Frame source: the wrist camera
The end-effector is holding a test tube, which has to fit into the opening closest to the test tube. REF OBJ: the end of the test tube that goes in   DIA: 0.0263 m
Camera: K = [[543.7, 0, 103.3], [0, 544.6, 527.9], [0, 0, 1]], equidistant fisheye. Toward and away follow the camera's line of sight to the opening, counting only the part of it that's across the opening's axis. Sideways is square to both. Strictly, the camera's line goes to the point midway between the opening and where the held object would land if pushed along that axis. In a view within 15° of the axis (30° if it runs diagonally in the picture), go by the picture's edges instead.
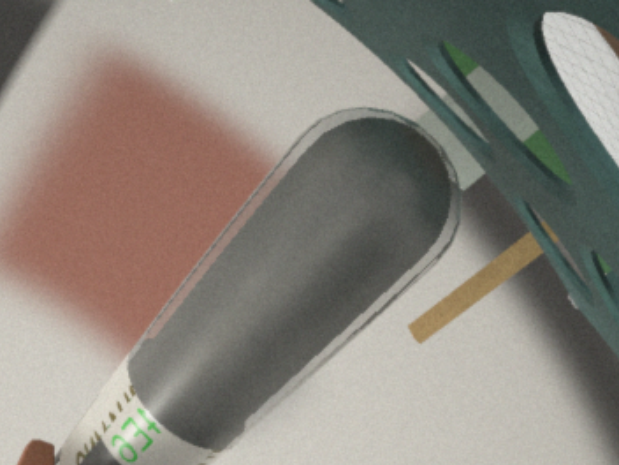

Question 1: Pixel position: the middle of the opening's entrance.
[501, 118]

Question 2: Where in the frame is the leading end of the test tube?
[429, 135]

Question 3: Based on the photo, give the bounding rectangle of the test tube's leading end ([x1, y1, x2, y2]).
[415, 122, 443, 148]

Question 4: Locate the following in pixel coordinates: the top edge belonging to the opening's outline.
[431, 47]

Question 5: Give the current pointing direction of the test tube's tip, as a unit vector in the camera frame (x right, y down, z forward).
[0.44, -0.43, -0.79]

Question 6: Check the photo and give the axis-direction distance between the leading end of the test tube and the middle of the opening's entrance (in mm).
11 mm

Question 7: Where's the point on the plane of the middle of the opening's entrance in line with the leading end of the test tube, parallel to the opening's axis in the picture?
[481, 90]

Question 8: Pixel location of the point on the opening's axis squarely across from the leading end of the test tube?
[451, 160]

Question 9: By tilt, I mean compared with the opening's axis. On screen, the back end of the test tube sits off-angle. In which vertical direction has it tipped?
Down

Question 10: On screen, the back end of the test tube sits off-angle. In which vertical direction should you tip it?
Up

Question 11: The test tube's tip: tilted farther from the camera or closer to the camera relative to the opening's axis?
Closer

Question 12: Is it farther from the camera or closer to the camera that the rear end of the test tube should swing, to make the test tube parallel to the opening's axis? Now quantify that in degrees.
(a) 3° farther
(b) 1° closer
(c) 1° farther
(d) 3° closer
d

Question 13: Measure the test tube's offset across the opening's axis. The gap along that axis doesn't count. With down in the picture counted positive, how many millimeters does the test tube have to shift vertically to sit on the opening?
5 mm

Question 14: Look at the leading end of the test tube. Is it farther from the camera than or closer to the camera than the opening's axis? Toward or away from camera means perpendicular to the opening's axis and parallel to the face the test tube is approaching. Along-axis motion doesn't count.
Closer
